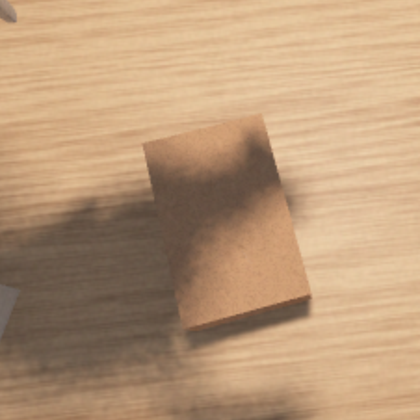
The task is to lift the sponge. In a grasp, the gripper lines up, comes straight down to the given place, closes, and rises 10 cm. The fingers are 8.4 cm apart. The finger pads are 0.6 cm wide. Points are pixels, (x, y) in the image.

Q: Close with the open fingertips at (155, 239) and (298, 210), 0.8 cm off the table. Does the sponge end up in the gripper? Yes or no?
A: Yes
